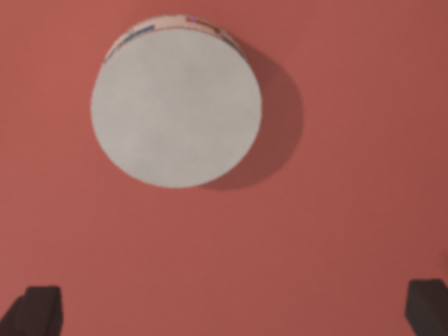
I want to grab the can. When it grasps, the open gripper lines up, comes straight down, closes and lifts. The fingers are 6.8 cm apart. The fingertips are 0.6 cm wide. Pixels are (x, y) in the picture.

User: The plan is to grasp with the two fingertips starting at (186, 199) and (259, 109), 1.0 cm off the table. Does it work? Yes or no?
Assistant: No
